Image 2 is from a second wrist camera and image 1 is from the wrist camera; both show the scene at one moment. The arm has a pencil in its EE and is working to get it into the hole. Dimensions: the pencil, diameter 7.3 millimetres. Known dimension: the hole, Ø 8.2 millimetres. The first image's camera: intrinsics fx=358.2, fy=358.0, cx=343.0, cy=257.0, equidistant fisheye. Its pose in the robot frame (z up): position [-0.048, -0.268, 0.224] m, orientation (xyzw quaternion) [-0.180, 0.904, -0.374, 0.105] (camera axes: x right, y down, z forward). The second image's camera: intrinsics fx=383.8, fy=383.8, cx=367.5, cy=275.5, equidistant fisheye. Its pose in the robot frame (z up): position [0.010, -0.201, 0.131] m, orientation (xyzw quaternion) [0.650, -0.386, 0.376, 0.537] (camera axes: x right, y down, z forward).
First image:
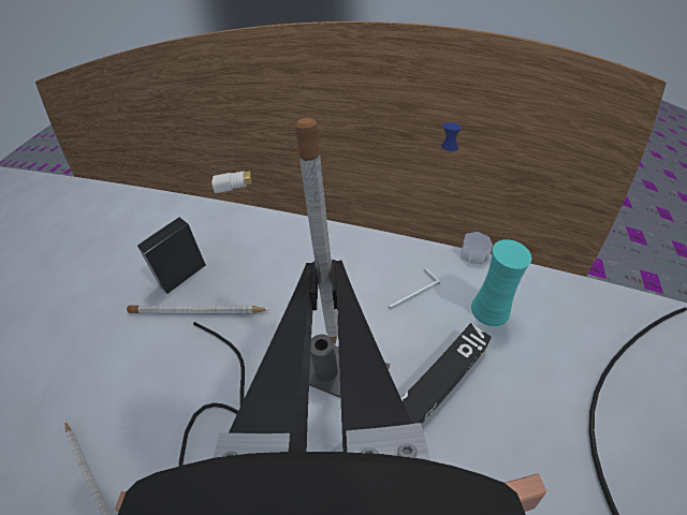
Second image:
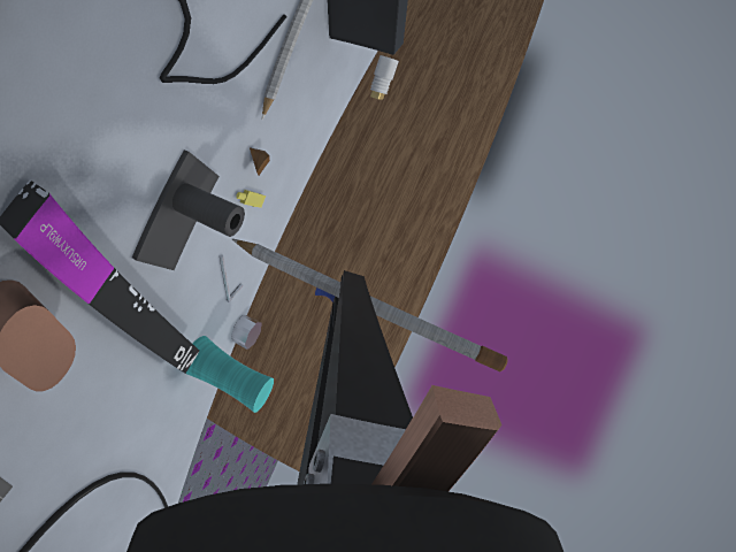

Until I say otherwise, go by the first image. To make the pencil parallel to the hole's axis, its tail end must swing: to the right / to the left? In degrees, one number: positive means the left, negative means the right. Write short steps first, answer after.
Leading end at [334, 345]
50 mm back along its center line: [327, 291]
If it were straight, that would be at [327, 291]
The difference has a component of 0.0 px to the left
At about 2.05 px/mm, that's 0.0 / 2.05 = 0.0 mm
Its tail end leans asin(0.0 / 50) = 0° that way
So: 0

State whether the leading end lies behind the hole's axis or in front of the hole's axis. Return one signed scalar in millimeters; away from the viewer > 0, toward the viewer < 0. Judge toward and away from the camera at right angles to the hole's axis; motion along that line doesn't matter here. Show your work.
The first image: leading end at [334, 345], hole at [321, 344]
The second image: leading end at [232, 239], hole at [235, 221]
Let g be the gap along the axis, d the offset away from the first image's camera, and s the offset to the right in the first image
s ≈ 7.9 mm
In the first image it looks -1.7 mm out along the axis: 0.53 g + 0.84 d - 0.03 s = -1.7
In the second image it looks 2.1 mm out along the axis: 0.87 g + 0.43 d + 0.25 s = 2.1
Solving: g = 1.5 mm, d = -2.7 mm
So: -2.7
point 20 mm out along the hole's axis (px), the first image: [317, 326]
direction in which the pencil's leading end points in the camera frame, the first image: [0.05, 0.71, 0.70]
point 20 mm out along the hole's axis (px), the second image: [269, 237]
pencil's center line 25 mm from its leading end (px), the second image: [275, 259]
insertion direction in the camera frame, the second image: [-0.90, -0.41, 0.14]
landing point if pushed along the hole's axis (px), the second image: [229, 237]
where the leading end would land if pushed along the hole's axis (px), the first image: [334, 346]

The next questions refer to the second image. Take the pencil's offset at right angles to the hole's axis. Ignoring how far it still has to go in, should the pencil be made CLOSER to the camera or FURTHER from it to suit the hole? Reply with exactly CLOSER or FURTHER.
CLOSER

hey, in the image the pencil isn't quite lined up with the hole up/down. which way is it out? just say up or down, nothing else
down
